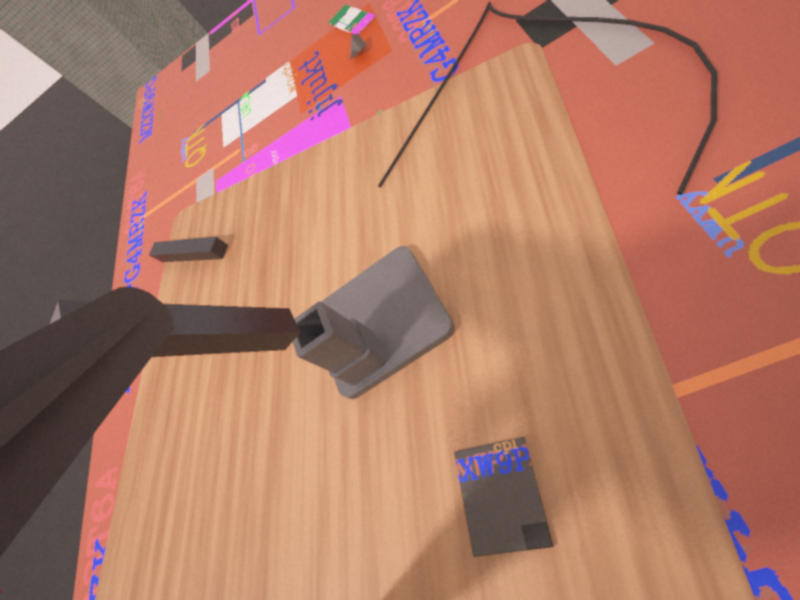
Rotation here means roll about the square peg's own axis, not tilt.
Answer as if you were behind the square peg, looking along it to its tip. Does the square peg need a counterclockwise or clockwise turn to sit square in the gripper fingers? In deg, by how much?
0°
